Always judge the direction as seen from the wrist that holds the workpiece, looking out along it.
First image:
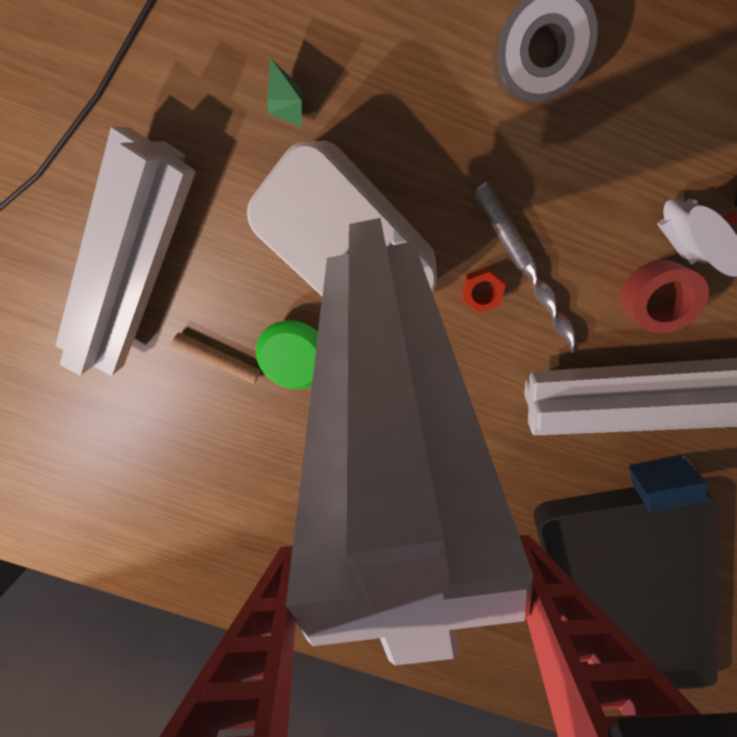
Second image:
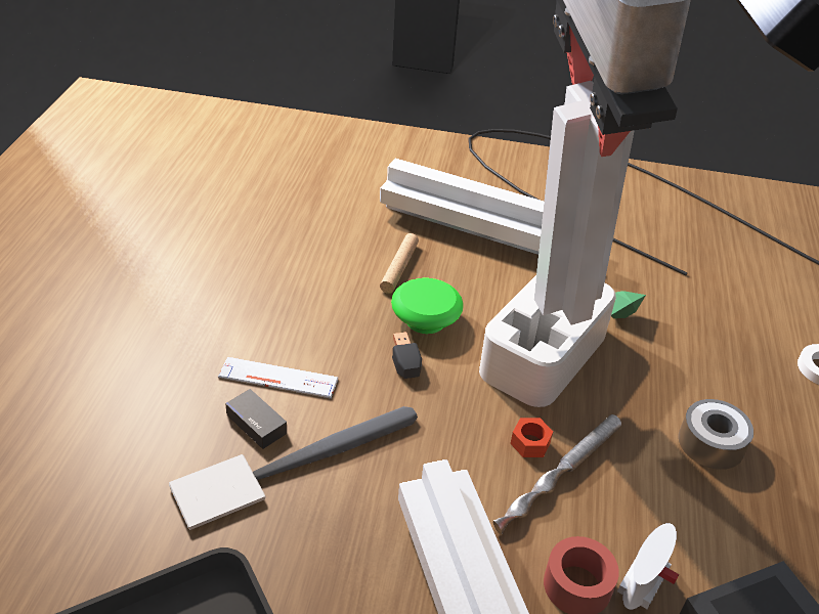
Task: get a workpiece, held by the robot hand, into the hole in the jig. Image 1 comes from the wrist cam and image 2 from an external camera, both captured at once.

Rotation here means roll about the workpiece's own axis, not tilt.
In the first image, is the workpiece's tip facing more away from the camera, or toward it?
Away

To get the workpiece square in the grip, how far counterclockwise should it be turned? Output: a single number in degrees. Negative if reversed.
-8.9

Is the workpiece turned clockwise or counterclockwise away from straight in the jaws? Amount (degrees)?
8.9° counterclockwise
